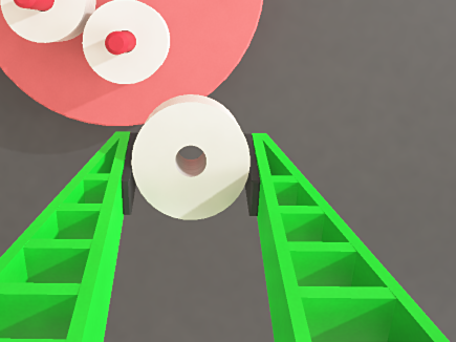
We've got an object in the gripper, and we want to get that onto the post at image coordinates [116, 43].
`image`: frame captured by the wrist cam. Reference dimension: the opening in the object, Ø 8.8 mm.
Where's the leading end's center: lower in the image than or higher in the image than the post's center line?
Lower
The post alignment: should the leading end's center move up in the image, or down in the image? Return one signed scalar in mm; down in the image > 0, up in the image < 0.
-32.1
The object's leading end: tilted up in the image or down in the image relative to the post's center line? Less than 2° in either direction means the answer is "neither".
neither
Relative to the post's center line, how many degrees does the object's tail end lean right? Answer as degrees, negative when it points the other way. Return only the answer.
0
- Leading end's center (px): (190, 145)
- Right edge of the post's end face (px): (123, 43)
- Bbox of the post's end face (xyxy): [108, 35, 123, 50]
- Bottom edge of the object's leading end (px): (190, 197)
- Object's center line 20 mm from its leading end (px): (190, 159)
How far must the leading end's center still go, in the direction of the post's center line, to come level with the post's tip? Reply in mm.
Hard to tell when looking along the axis: probably 8 to 27 mm. A look from the side would settle it.
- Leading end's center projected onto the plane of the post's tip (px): (191, 137)
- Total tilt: 1°
